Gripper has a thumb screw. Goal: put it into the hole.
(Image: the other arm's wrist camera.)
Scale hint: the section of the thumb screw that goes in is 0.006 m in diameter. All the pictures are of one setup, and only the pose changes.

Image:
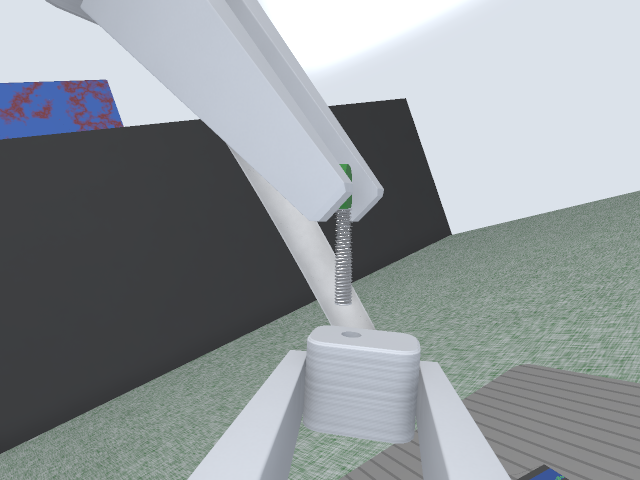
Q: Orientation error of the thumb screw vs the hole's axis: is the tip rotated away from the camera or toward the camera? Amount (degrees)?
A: toward, 2 degrees
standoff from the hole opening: 9.6 mm

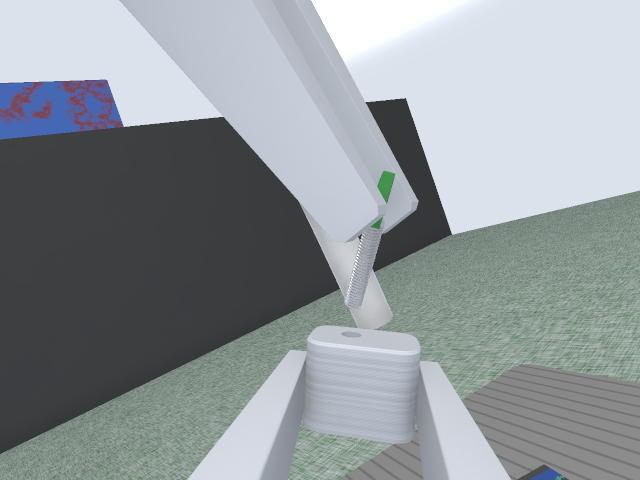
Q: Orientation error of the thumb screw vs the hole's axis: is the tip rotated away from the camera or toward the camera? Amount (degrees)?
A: away, 24 degrees
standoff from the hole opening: 9.7 mm

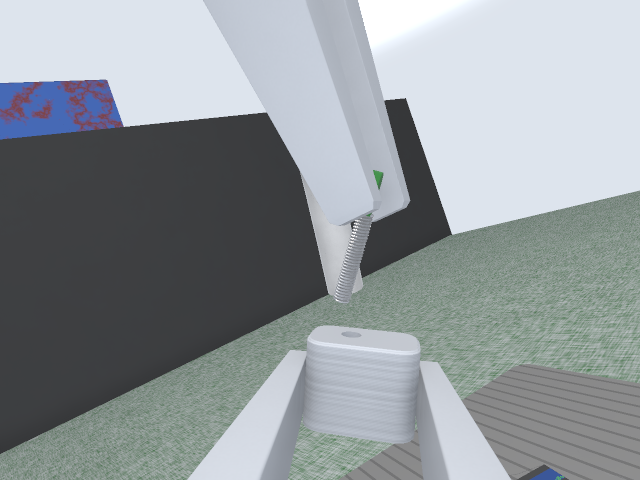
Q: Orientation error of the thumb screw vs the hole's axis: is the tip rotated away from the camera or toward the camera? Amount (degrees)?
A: away, 9 degrees
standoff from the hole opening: 9.4 mm
